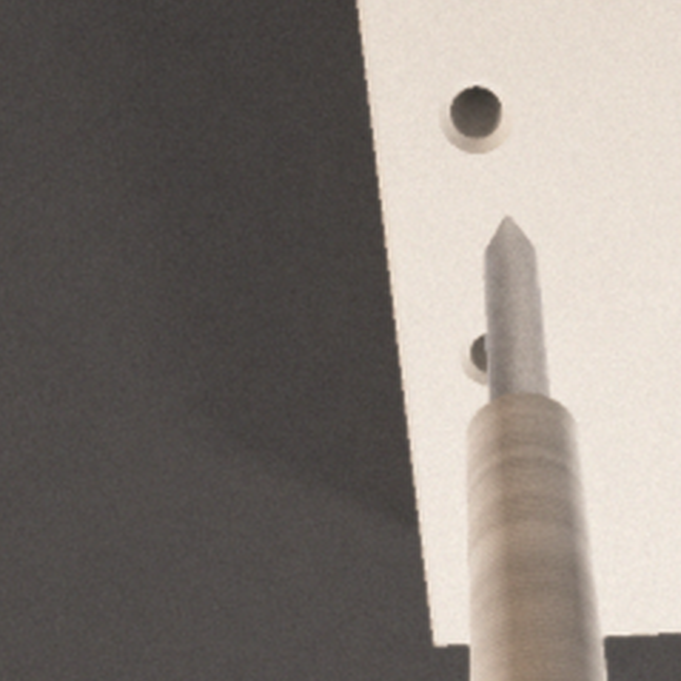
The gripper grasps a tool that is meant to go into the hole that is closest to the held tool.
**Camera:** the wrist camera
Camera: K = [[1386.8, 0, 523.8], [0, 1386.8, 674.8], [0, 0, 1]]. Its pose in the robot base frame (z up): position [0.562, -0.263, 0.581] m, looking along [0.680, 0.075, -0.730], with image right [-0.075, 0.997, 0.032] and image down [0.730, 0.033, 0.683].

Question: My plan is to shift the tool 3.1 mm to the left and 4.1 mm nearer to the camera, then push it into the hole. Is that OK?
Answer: No. Tilt the tool's back end 3 degrees nearer to the camera, pivoting on its tip. Then make that move, and guide it straight in.

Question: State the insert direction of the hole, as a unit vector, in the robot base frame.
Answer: [0.00, 0.00, -1.00]

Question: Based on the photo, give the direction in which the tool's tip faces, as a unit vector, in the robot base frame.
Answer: [-0.06, -0.01, -1.00]

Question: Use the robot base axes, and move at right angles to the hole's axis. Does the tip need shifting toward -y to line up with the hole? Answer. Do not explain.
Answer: Yes

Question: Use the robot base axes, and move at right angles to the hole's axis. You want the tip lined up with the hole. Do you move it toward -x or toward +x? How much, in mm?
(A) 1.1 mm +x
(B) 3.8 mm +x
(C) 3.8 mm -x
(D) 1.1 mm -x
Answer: C

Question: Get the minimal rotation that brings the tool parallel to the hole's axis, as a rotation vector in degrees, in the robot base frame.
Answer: [1, -3, 0]
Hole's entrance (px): [476, 117]
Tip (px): [507, 218]
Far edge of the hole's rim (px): [477, 143]
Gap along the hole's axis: 18.3 mm
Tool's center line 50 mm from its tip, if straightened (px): [521, 481]
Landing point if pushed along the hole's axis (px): [504, 150]
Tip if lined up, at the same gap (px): [477, 182]
